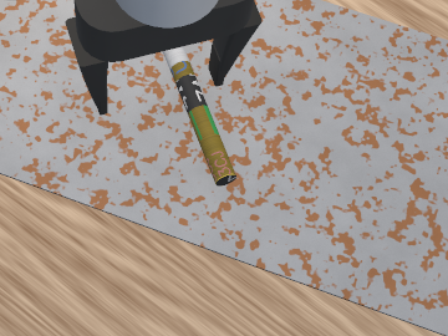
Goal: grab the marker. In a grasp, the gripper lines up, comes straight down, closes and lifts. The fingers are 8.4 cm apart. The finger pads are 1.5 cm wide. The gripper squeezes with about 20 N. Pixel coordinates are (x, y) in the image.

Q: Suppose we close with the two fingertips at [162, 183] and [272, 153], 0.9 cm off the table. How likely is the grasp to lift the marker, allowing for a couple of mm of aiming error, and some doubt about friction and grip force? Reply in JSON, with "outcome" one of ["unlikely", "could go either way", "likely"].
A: {"outcome": "could go either way"}
